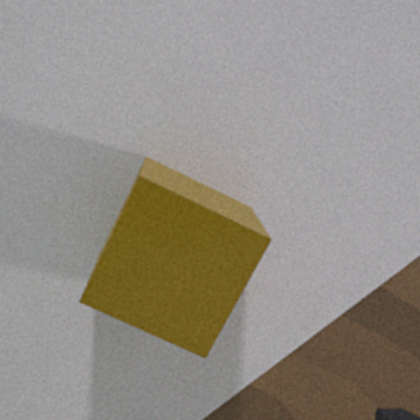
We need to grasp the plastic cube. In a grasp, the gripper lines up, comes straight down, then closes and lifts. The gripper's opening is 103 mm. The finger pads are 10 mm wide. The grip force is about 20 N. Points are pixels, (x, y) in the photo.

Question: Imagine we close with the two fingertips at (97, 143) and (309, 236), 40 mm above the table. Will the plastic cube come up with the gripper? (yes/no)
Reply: yes
